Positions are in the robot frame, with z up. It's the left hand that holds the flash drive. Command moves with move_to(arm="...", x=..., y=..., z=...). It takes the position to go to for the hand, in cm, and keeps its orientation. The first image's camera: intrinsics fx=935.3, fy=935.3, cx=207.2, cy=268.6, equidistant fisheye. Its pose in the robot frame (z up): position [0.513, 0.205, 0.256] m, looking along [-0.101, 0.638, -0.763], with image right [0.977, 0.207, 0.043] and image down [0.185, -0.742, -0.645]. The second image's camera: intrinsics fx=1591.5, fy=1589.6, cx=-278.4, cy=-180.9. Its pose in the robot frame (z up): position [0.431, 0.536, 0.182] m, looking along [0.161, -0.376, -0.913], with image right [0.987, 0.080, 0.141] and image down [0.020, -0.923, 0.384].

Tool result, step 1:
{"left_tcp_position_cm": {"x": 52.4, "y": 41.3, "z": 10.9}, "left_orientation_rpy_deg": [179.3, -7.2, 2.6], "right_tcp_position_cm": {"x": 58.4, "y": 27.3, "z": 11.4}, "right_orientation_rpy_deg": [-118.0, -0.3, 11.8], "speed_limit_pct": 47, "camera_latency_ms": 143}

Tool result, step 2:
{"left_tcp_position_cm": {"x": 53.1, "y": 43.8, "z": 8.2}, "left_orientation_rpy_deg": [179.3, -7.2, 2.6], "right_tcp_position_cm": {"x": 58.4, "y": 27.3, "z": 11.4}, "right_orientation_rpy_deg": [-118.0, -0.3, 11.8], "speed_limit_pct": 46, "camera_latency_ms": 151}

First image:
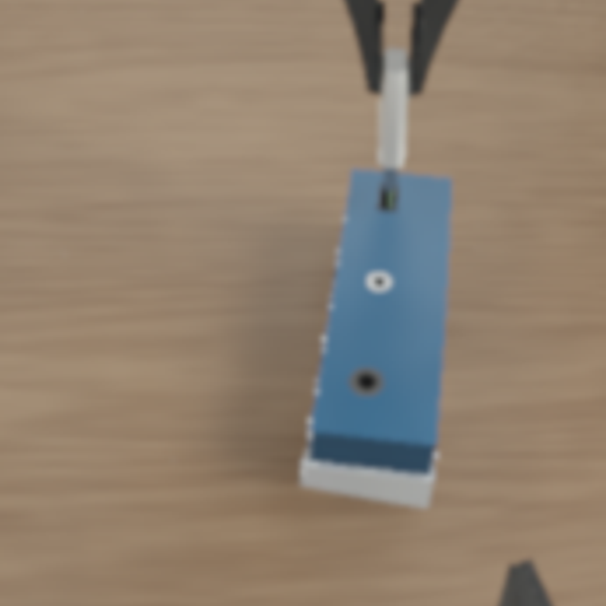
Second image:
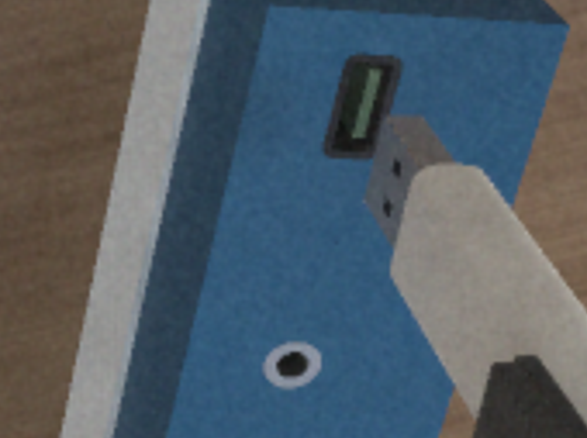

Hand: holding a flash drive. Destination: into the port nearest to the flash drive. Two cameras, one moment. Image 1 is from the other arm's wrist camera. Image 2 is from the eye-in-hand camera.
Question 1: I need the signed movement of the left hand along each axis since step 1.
{"x": 0.7, "y": 2.5, "z": -2.7}
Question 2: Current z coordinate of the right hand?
11.4
